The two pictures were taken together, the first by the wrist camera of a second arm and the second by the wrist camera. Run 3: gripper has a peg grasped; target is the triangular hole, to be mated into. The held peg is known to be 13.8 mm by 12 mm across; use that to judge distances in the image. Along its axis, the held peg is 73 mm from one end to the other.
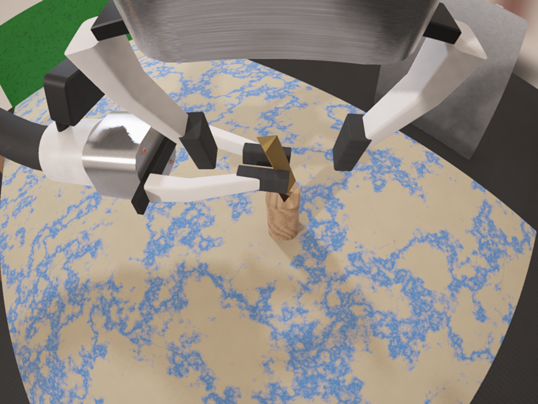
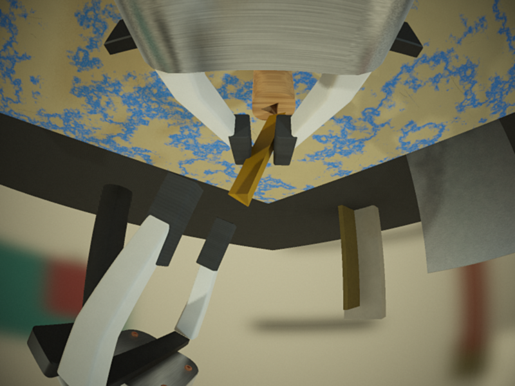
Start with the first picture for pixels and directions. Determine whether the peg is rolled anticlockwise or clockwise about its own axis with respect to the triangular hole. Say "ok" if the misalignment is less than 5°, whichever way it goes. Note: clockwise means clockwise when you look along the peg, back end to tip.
ok
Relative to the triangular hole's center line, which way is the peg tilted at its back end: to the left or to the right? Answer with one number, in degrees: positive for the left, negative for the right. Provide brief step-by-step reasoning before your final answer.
Tip at (288, 185)
50 mm back along its center line: (274, 158)
If it were straight, that would be at (288, 140)
The difference has a component of 13.4 px to the left
At about 1.4 px/mm, that's 13.4 / 1.4 = 9.6 mm
Its back end leans asin(9.6 / 50) = 11° that way, so its tip points to the right
So: 11
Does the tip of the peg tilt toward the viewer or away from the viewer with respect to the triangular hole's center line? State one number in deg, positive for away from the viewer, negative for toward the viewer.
18
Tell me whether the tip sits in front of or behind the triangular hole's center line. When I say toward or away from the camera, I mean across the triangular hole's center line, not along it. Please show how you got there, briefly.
The first picture: tip at (288, 185), triangular hole at (284, 194)
The second picture: tip at (279, 118), triangular hole at (272, 109)
Let g be the gap along the axis, d the offset away from the first picture's camera, and s the offset to the right in the first picture
s ≈ 2.7 mm
In the first picture it looks 8.2 mm out along the axis: 0.63 g + 0.77 d - 0.01 s = 8.2
In the second picture it looks 5.3 mm across the axis (right is positive): 1.0 d + 0.01 s = 5.3
Solving: g = 6.6 mm, d = 5.3 mm
So: behind
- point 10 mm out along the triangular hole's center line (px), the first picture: (284, 187)
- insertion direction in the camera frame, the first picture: [0.05, 0.61, 0.79]
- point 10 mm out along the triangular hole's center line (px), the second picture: (272, 119)
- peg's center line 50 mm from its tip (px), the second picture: (255, 167)
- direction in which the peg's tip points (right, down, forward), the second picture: [0.34, -0.79, 0.50]
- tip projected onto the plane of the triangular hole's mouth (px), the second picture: (279, 111)
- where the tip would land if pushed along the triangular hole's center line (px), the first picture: (287, 190)
